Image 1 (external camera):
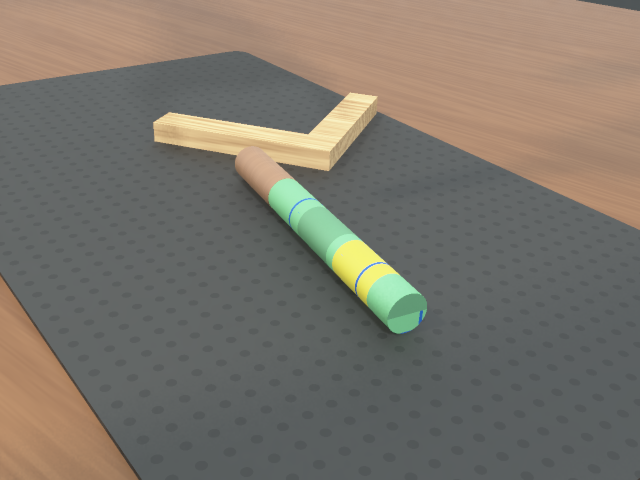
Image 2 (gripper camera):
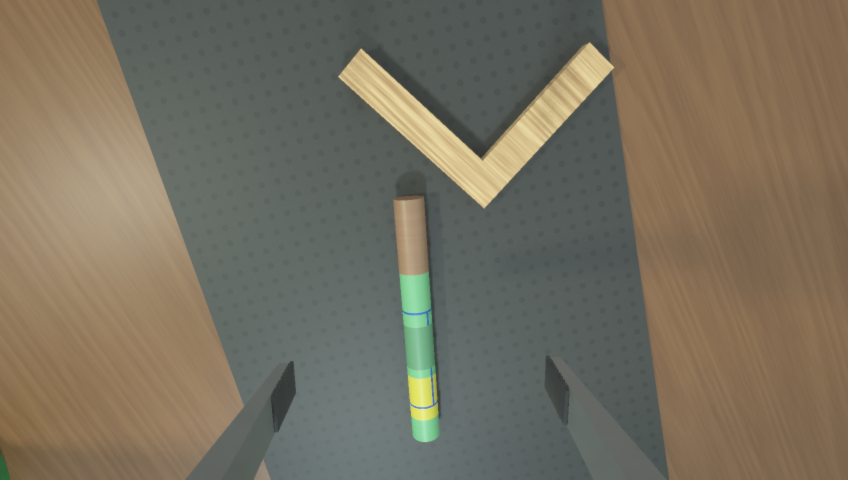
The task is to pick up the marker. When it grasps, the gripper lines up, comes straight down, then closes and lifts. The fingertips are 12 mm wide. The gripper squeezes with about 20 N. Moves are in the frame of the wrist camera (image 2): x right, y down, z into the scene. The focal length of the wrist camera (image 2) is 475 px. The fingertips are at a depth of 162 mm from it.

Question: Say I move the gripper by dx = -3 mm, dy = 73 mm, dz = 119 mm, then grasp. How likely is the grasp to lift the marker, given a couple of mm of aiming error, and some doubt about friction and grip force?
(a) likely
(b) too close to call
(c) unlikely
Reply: b

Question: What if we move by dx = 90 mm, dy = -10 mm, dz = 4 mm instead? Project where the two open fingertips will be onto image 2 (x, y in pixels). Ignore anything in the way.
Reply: (557, 345) and (798, 340)

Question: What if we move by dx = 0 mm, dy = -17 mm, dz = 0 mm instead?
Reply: (295, 328) and (544, 323)

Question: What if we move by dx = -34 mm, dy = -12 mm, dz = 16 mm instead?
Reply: (216, 332) and (444, 327)

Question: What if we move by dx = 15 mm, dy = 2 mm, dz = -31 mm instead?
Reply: (319, 415) and (628, 408)
